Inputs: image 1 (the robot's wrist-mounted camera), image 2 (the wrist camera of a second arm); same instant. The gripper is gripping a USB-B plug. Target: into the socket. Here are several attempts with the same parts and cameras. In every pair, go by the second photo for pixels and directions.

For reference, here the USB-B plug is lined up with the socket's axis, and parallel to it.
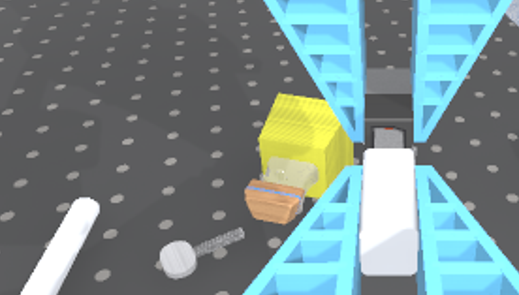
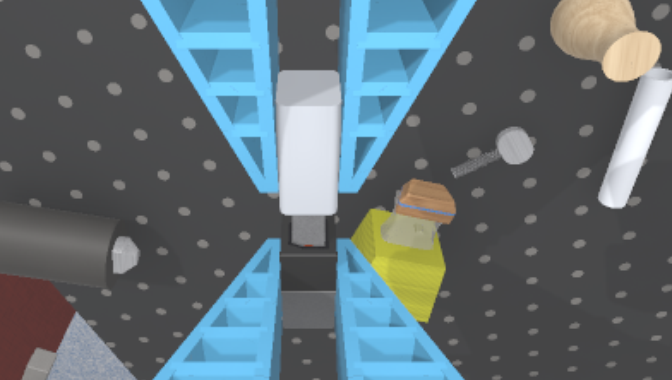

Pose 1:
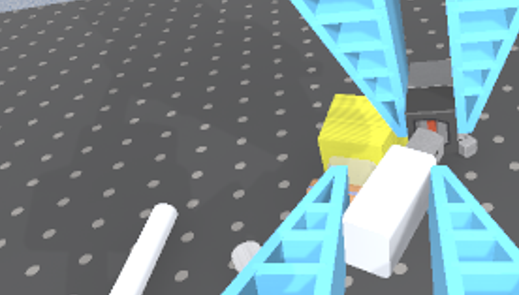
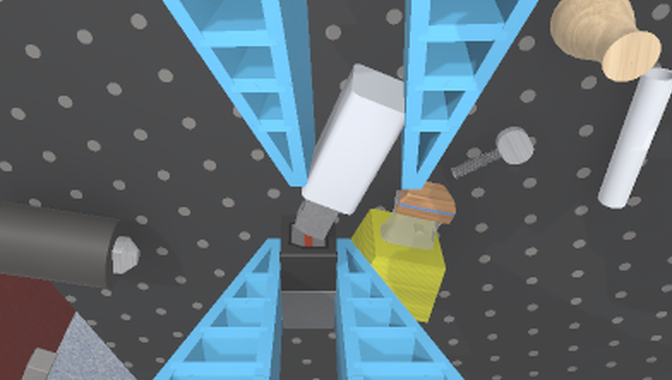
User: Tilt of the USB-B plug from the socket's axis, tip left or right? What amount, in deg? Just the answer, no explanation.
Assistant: 20.5 degrees left
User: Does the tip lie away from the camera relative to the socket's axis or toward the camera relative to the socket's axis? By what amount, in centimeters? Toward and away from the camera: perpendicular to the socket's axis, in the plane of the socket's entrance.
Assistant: 0.15 cm away
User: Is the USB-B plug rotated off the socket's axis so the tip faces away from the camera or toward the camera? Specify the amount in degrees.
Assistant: 0.3 degrees toward
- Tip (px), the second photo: [310, 224]

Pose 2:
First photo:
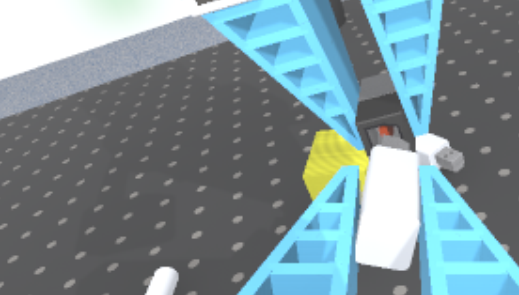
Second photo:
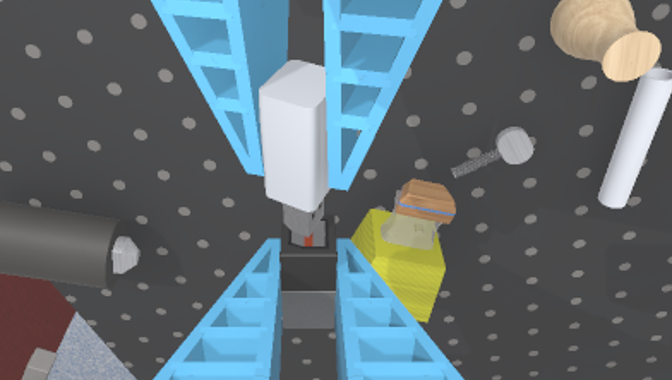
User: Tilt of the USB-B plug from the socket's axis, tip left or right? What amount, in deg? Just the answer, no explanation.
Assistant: 0.1 degrees left
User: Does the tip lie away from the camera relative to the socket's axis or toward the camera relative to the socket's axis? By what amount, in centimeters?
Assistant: 0.27 cm away
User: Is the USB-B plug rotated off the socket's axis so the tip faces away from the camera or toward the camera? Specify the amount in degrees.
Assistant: 4.5 degrees away
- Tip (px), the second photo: [302, 221]
